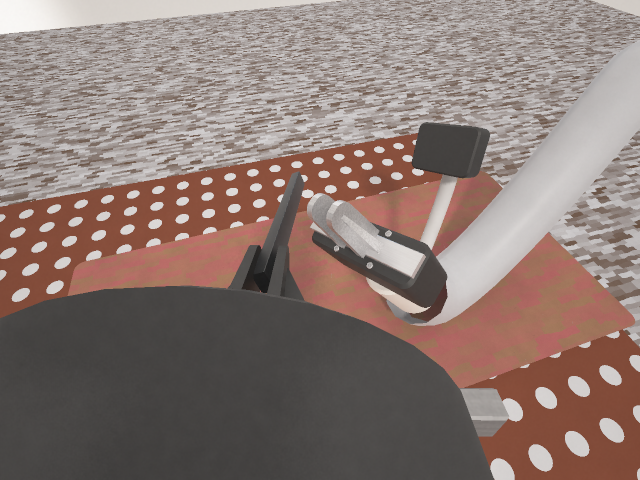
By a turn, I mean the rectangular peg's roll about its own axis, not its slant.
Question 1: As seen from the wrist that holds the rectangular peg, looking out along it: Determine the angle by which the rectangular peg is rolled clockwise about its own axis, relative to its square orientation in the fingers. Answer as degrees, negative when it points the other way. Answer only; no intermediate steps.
-22
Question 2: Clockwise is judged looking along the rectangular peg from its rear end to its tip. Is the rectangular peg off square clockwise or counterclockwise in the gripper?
counterclockwise
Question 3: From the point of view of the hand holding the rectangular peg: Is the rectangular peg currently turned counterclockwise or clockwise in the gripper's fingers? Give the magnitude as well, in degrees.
counterclockwise, 22°
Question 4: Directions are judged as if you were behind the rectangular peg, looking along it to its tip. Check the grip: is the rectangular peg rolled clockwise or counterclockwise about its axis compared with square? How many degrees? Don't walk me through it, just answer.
counterclockwise, 22°
